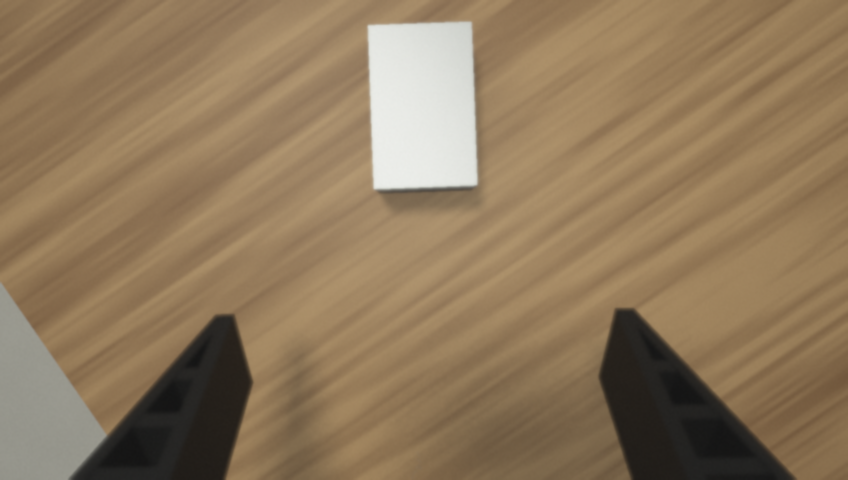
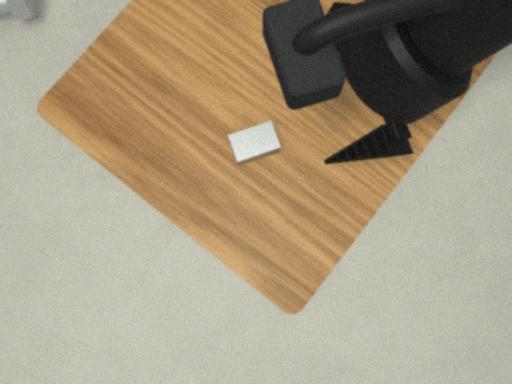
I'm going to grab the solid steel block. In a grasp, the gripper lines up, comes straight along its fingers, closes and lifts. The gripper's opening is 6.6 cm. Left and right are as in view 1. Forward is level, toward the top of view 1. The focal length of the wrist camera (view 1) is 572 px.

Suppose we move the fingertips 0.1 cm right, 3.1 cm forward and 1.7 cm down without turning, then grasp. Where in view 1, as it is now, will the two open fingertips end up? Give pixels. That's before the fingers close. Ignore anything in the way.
[273, 189] and [585, 184]

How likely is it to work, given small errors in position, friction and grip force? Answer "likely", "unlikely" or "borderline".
likely

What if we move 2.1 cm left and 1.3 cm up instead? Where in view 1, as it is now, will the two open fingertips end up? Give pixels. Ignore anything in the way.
[88, 366] and [502, 360]

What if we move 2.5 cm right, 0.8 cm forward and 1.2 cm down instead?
[385, 298] and [709, 293]
